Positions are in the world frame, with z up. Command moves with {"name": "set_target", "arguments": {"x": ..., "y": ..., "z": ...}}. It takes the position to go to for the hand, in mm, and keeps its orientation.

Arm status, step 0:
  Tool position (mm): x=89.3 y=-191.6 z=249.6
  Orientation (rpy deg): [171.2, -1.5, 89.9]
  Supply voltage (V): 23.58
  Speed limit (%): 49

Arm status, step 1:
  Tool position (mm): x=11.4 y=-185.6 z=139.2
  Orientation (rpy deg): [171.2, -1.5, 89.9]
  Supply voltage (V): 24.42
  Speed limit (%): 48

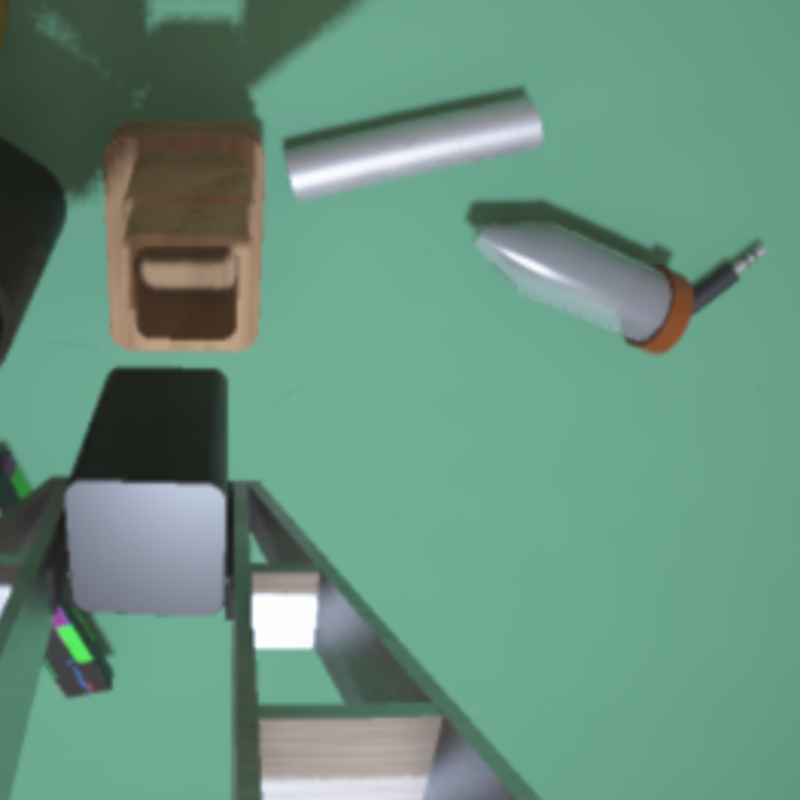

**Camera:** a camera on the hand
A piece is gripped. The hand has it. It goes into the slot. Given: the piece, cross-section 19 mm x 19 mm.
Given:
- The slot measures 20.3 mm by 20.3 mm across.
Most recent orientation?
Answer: [171.2, -1.5, 89.9]
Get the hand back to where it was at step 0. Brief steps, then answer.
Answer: Now at x=11.4 y=-185.6 z=139.2
Move by x=77.9 y=-6.0 z=110.4
x: 11.4 + 77.9 = 89.3
y: -185.6 - 6.0 = -191.6
z: 139.2 + 110.4 = 249.6
So: {"name": "set_target", "arguments": {"x": 89.3, "y": -191.6, "z": 249.6}}
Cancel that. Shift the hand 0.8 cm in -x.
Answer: {"name": "set_target", "arguments": {"x": 3.4, "y": -185.6, "z": 139.2}}
